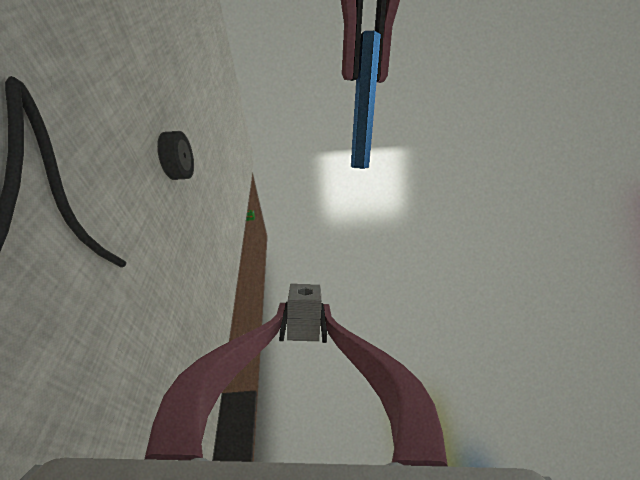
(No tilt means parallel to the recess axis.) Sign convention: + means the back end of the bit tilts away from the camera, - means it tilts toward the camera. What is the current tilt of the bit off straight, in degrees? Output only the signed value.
-2
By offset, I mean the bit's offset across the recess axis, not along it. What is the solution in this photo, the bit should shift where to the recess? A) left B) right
A
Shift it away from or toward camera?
Away
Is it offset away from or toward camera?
Toward
